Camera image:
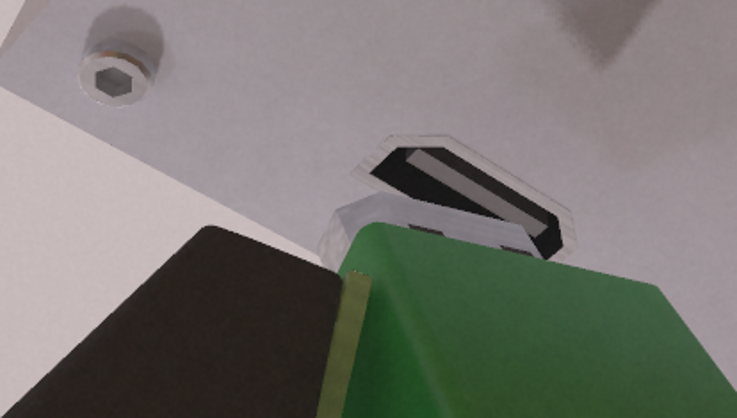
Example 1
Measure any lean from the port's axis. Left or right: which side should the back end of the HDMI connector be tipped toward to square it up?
Left

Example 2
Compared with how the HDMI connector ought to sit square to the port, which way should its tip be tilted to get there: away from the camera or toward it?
Toward it

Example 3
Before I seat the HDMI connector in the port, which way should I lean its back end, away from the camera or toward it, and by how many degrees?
Away from the camera, by 11.2 degrees.

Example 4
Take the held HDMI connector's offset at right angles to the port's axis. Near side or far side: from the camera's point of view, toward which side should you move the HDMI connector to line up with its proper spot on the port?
Far side

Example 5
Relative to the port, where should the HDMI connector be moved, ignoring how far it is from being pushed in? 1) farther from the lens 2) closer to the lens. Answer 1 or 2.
1

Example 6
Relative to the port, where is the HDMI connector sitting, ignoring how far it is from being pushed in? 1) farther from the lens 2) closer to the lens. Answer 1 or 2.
2

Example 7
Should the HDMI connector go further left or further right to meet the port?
right

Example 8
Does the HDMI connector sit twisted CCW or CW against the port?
It sits twisted 10.9° CCW.

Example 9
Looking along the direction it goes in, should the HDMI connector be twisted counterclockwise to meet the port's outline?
No.

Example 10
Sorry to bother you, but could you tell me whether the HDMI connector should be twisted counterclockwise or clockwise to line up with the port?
Clockwise
